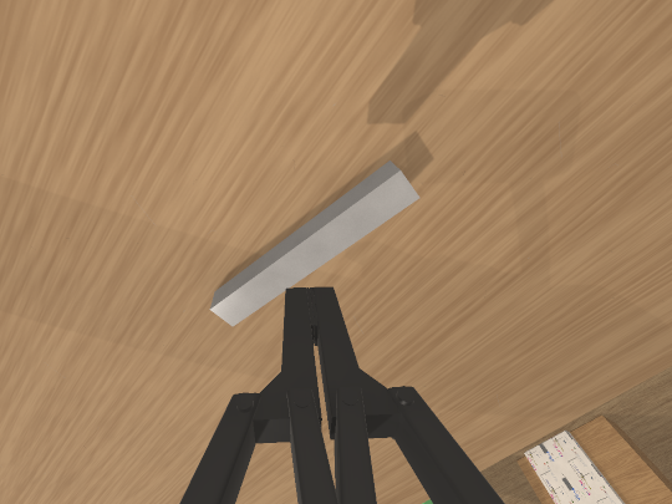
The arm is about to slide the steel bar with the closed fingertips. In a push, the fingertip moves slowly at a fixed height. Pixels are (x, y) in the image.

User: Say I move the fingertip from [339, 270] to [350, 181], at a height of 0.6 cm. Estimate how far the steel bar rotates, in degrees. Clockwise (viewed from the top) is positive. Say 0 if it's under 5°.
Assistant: -24
